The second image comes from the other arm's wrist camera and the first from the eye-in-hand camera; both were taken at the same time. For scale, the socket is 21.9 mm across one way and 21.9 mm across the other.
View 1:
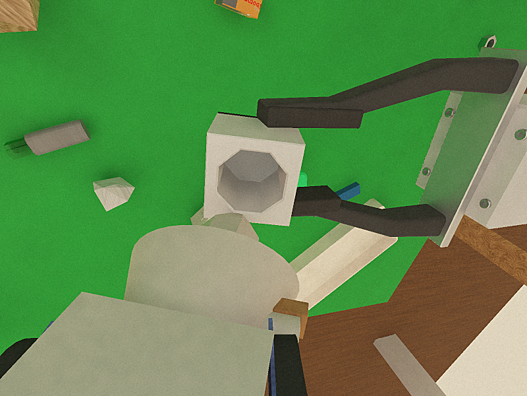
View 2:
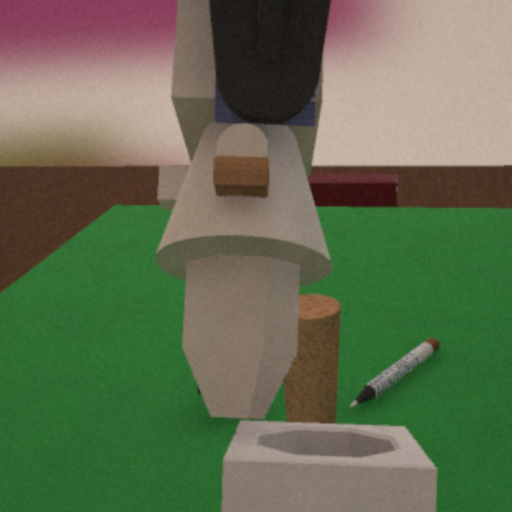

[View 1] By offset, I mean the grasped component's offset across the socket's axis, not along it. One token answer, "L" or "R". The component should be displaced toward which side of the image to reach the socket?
R

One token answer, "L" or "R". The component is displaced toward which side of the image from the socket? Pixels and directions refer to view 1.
L

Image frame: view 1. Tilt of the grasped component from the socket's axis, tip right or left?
Right

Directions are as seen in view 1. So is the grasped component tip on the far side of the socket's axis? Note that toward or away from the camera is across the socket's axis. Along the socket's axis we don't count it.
Yes

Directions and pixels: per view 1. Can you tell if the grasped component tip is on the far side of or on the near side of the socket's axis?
Far side

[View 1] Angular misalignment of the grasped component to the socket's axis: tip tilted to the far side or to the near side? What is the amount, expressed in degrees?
Far side, 0.4°

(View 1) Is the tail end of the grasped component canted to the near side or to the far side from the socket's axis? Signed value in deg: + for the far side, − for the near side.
-0.4
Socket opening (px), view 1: (251, 183)
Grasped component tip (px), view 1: (236, 224)
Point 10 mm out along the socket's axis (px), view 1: (250, 198)
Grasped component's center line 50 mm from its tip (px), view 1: (174, 360)
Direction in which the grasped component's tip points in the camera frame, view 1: [0.16, -0.44, 0.88]
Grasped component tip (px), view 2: (237, 418)
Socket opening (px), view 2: (325, 439)
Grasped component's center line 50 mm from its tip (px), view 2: (249, 133)
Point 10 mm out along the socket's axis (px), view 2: (327, 378)
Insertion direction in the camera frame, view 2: [-0.03, 1.00, 0.01]
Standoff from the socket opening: 2 mm
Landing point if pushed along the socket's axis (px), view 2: (237, 432)
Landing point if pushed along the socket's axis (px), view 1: (236, 220)

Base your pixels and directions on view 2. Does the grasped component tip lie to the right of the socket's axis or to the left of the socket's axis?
Left

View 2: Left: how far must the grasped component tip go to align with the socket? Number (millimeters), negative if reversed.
-14
